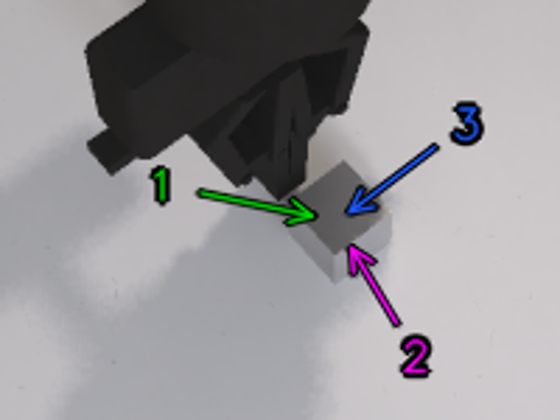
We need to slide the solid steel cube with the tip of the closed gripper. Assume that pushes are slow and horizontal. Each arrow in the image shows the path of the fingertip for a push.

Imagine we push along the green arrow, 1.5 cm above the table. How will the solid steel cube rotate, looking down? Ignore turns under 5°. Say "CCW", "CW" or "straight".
CCW
